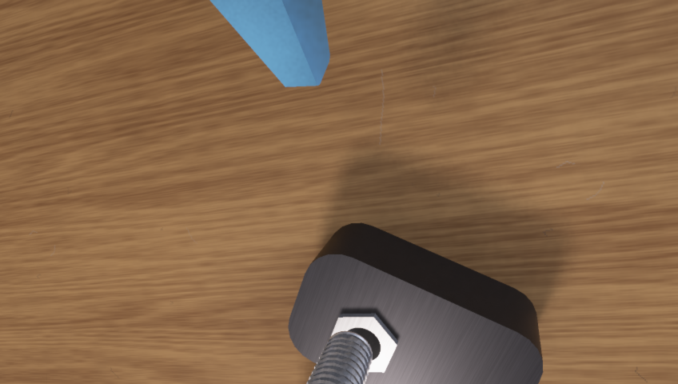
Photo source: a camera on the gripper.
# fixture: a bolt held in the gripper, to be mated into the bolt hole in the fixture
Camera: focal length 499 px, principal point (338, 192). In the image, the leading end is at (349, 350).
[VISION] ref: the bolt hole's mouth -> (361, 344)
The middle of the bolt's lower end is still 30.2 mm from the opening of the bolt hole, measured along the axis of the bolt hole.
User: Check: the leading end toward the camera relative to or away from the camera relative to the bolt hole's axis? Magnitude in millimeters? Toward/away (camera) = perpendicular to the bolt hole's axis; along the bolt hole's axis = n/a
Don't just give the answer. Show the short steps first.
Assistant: Leading end at (349, 350), bolt hole at (361, 344)
Gap along the axis ≈ 30.2 mm
Pushed straight in, it lands at (377, 290)
Its miss has a component of 56.3 px toward the camera
Scale that way ≈ 2.74 px/mm
Offset = 56.3 / 2.74 = 20.5 mm
Answer: toward, 20.5 mm
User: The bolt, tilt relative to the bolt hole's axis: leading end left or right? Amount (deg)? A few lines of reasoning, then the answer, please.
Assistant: Leading end at (349, 350)
10 mm back along its center line: (338, 377)
If it were straight, that would be at (337, 377)
The difference has a component of 1.3 px right
At about 4.51 px/mm, that's 1.3 / 4.51 = 0.3 mm
Its back end leans asin(0.3 / 10) = 2° that way, so its leading end points left
Answer: left, 2°
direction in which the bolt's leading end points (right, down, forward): [0.26, -0.32, 0.91]
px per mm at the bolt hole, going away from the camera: 2.6
